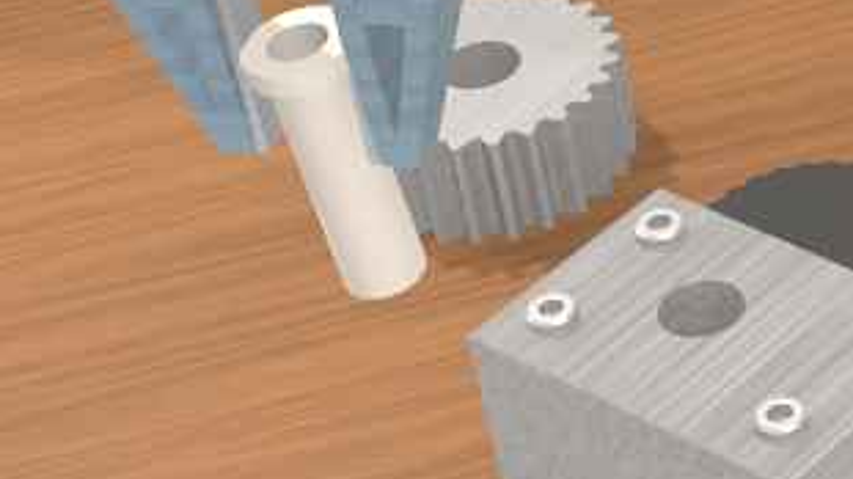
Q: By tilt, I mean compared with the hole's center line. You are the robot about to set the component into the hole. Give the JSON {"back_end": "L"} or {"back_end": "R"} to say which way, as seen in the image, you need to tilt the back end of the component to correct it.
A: {"back_end": "R"}
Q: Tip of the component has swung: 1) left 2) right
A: 2
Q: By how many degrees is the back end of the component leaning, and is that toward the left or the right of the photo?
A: 5°, toward the left.
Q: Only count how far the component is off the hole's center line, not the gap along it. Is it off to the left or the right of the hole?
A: left
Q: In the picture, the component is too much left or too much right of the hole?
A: Too much left
